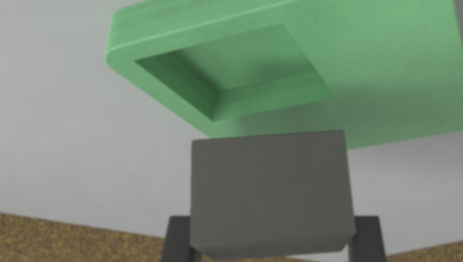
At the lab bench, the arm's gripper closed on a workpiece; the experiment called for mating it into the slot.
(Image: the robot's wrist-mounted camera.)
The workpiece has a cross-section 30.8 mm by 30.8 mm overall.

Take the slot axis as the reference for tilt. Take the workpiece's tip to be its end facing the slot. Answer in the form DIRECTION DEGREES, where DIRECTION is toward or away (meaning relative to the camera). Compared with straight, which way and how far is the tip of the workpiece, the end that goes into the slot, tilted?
toward 5
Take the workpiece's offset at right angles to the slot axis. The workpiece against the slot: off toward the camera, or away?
away
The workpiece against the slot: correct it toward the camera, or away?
toward the camera
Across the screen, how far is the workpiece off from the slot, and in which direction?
6.6 mm to the right
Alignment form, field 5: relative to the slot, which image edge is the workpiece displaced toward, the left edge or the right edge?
Right edge
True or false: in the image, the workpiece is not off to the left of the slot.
True
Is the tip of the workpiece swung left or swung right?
It's swung left.
